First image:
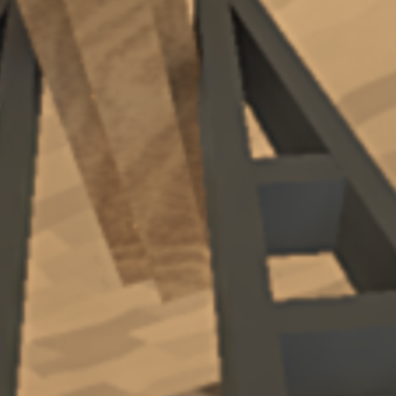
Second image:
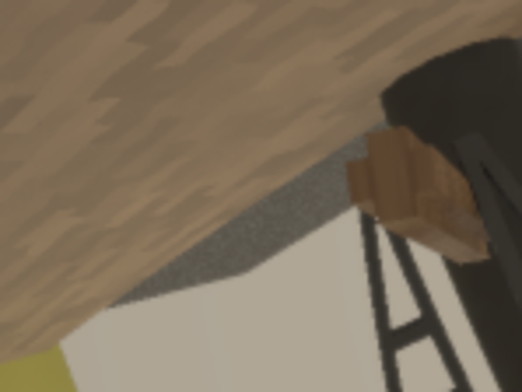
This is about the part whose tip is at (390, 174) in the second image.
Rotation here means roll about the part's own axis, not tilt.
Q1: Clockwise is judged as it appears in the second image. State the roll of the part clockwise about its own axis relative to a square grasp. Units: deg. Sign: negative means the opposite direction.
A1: 15
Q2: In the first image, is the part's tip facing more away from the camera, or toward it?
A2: away
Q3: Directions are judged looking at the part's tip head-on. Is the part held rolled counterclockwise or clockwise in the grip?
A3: clockwise
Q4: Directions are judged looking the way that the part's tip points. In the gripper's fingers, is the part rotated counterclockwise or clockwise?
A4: counterclockwise
